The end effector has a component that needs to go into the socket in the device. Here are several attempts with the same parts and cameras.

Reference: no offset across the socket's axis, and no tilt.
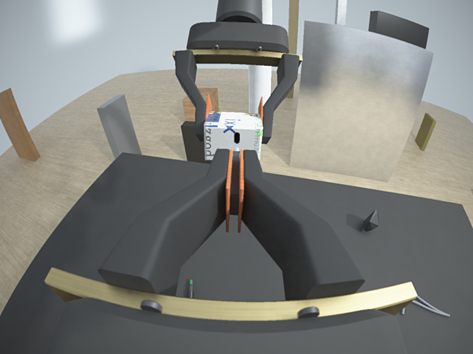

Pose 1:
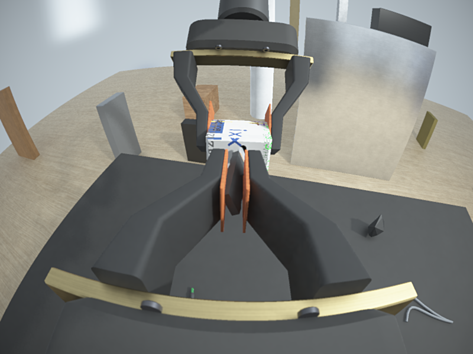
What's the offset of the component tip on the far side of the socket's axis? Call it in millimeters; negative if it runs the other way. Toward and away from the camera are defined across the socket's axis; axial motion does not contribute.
-1.2
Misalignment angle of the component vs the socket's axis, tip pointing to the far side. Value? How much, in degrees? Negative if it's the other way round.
0.6
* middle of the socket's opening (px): (242, 151)
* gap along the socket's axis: 3.0 mm

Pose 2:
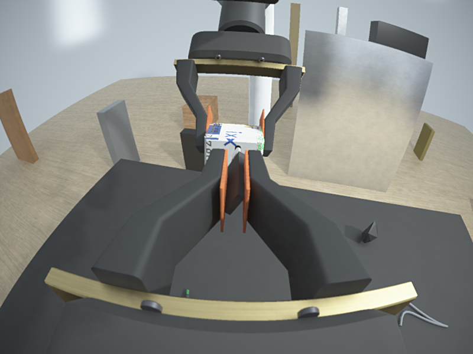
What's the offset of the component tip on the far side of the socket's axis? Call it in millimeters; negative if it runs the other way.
-5.9
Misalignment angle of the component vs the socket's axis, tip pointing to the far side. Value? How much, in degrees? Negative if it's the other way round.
-2.1
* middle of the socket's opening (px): (237, 151)
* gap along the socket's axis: 14.2 mm

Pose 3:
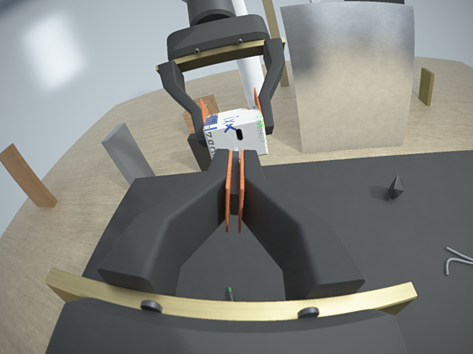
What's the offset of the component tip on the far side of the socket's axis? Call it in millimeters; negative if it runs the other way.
3.6
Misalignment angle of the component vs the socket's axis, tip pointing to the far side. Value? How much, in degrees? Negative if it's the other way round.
-0.3
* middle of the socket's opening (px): (239, 134)
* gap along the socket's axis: 16.1 mm

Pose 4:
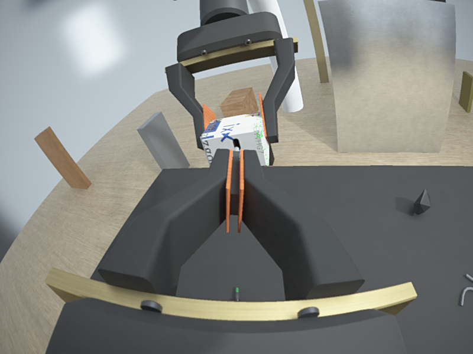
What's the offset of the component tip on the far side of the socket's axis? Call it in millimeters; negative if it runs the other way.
0.8
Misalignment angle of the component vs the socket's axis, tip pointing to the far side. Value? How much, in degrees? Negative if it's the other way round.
3.1
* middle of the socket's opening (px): (236, 144)
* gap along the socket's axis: 7.5 mm

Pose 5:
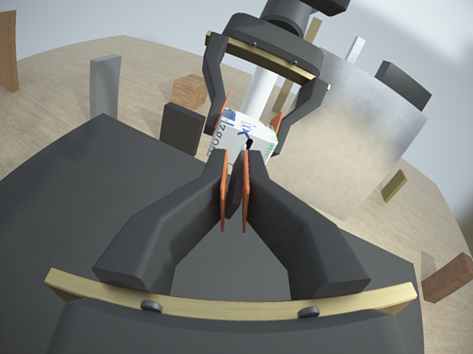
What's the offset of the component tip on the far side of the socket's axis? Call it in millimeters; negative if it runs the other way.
-2.6
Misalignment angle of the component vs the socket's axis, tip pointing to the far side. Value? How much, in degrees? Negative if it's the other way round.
-9.5
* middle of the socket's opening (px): (248, 144)
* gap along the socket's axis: 10.4 mm
